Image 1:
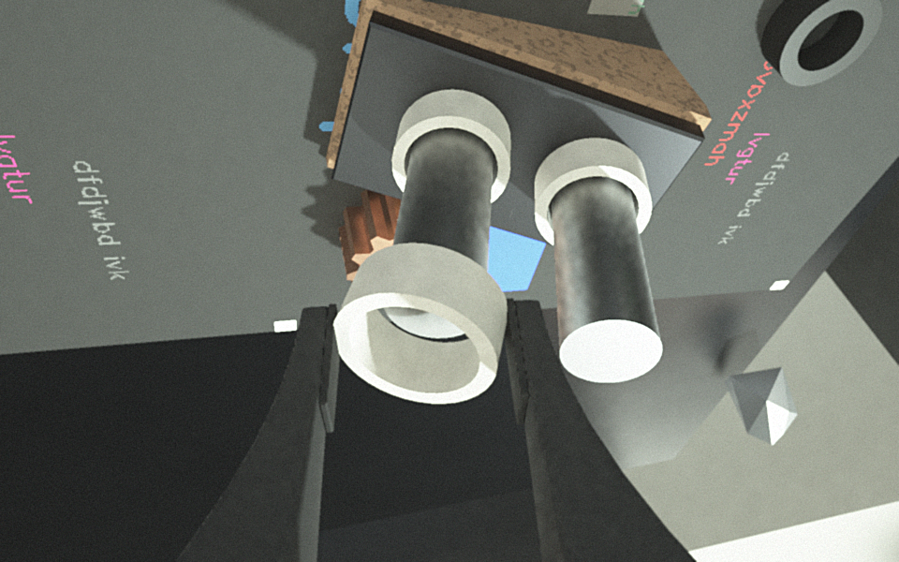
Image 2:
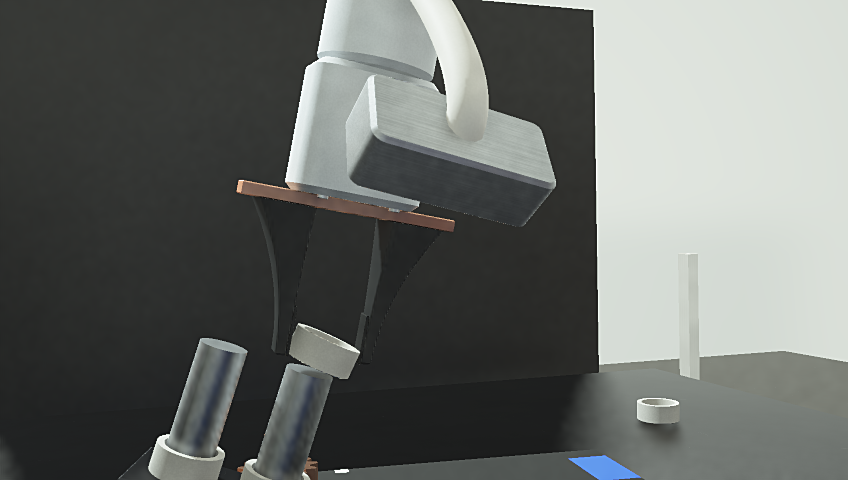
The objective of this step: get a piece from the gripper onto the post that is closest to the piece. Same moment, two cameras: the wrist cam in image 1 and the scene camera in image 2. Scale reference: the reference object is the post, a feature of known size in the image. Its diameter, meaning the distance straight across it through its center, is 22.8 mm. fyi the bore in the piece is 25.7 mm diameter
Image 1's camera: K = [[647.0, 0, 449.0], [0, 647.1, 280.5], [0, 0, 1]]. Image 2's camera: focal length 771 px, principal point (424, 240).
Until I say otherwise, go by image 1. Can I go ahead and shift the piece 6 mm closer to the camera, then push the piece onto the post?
Not yet. That move goes the wrong way. Swing the piece's back end 8.1° right, pivoting on its leading end. Move the piece 6 mm farther from the camera. Then push it straight on.
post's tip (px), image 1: (434, 304)
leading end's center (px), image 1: (430, 301)
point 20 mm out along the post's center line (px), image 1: (424, 379)
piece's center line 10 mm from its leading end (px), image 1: (418, 338)
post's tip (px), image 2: (310, 371)
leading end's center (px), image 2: (316, 364)
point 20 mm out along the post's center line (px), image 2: (322, 331)
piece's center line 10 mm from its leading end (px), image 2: (325, 345)
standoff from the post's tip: 5 mm
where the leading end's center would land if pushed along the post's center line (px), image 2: (313, 375)
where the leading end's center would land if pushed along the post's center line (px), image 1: (432, 283)
